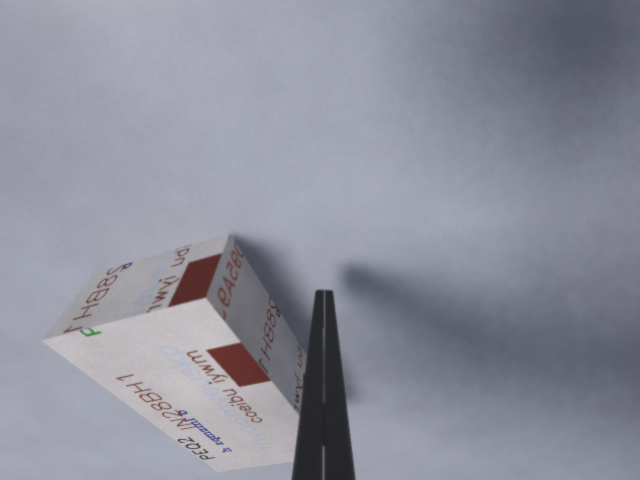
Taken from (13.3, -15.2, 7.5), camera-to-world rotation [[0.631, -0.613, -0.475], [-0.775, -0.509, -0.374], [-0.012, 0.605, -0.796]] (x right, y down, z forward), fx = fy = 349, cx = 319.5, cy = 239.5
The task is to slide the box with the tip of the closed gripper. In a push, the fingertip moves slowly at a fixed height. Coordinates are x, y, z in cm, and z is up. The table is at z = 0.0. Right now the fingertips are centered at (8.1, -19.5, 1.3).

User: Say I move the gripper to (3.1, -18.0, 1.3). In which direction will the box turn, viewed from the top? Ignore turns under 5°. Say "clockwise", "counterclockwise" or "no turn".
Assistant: counterclockwise
